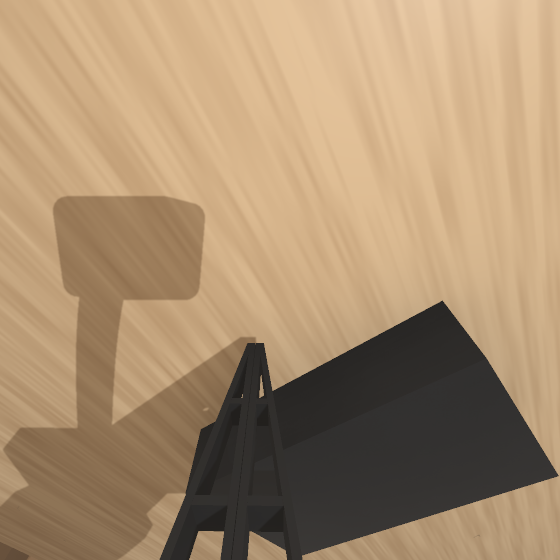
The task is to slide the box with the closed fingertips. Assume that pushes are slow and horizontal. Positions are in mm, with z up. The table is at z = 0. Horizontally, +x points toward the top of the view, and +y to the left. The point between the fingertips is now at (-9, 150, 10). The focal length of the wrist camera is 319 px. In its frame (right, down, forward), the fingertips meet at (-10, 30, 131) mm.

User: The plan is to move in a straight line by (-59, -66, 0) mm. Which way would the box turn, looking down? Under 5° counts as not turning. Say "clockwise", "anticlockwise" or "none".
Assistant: clockwise

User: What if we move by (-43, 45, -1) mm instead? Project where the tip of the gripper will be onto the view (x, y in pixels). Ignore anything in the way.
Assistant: (167, 415)

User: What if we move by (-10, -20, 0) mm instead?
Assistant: (303, 368)
